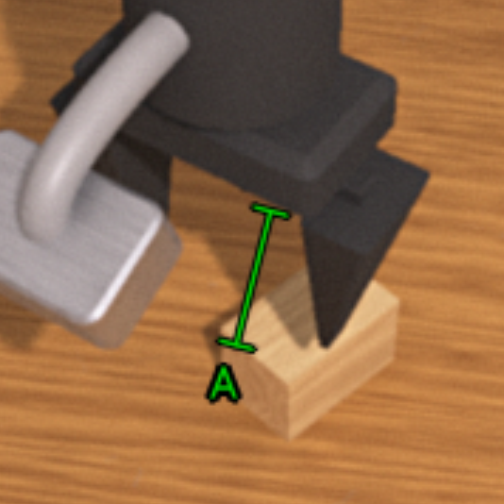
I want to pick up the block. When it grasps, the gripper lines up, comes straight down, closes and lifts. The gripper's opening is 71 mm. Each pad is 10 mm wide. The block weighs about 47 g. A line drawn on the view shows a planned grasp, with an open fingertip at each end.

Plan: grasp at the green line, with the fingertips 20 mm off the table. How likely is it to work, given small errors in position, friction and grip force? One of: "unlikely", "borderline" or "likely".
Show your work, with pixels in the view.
Open fingertips: (236, 344) and (270, 211)
Way in: a finger hits the block at (244, 323).
Answer: unlikely
